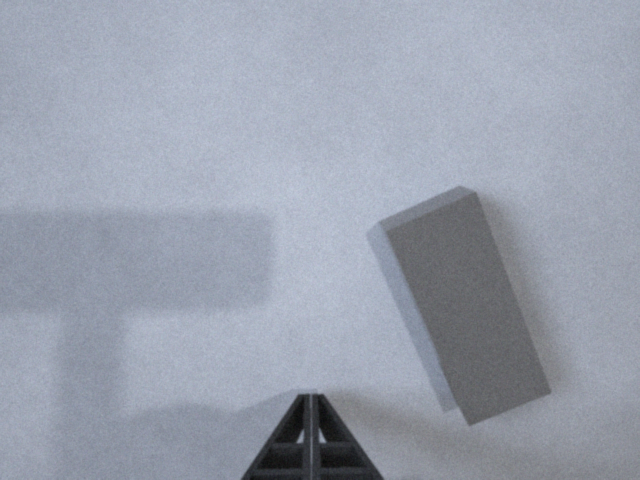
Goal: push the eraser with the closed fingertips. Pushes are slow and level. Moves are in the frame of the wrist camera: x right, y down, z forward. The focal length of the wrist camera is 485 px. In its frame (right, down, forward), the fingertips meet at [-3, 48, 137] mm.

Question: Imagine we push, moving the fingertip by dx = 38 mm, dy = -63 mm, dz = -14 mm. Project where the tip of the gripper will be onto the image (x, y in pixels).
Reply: [459, 180]

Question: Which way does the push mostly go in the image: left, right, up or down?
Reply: up

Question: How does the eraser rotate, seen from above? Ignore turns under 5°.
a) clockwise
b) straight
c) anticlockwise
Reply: a
